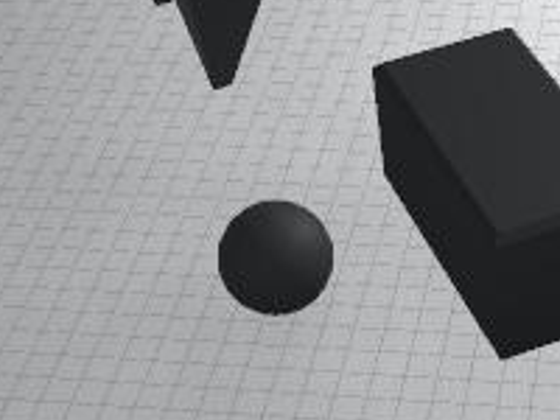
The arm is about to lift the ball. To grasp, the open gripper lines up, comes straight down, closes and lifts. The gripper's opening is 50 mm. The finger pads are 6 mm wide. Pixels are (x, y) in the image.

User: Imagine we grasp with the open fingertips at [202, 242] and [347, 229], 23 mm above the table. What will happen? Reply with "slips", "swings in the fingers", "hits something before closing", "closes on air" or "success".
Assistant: success
